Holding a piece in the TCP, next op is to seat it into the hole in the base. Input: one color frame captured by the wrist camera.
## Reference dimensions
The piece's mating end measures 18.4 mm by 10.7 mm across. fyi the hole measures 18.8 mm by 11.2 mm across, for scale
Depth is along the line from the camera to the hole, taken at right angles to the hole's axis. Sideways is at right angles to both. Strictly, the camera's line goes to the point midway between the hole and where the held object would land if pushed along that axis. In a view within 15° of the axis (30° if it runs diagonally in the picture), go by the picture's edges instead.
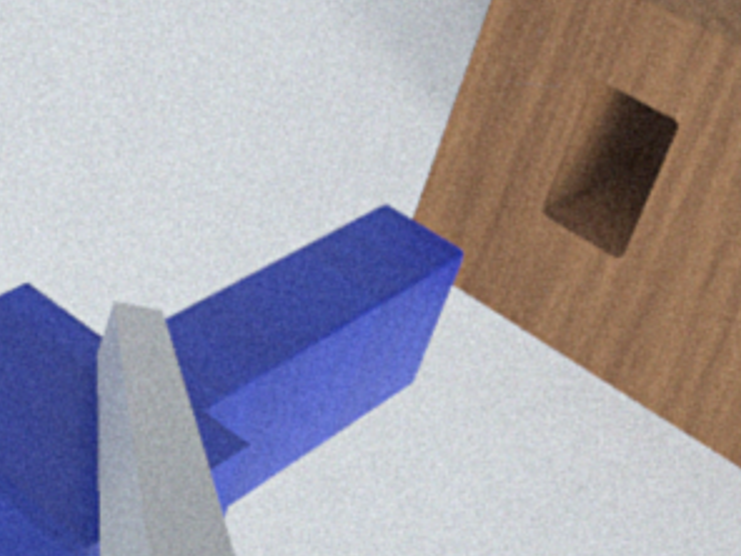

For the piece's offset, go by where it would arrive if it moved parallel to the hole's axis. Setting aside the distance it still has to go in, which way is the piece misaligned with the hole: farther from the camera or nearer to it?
Farther
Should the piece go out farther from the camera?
No
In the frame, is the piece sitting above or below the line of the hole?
Below
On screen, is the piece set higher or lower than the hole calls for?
lower
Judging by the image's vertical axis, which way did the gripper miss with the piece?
Down
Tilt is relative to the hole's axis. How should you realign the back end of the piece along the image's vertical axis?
Tilt it up
